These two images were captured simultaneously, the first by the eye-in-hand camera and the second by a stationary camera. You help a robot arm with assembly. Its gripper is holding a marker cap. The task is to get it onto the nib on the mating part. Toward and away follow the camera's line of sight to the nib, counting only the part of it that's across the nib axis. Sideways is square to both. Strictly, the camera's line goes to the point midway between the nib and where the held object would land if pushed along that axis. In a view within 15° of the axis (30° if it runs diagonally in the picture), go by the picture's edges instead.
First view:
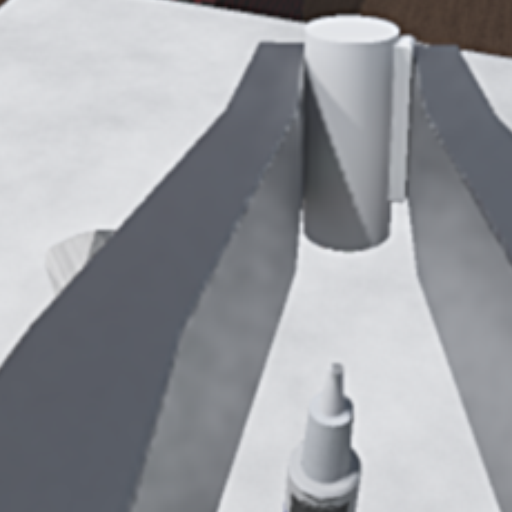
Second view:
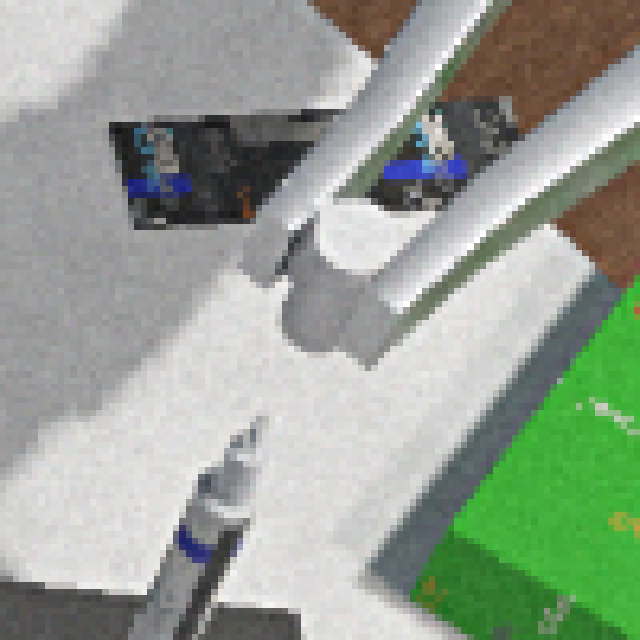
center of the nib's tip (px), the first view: (336, 368)
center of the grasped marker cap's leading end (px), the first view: (346, 232)
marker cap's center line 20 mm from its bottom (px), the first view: (349, 112)
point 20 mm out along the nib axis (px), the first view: (346, 278)
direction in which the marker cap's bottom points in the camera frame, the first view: [-0.03, 0.95, 0.30]
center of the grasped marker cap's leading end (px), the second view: (315, 321)
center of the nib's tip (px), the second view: (263, 418)
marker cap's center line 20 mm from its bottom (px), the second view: (339, 270)
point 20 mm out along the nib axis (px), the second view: (292, 355)
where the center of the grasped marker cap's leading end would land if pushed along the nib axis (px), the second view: (271, 418)
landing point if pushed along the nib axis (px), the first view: (330, 372)
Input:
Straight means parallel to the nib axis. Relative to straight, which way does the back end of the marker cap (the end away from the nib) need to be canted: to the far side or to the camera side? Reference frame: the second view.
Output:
Far side
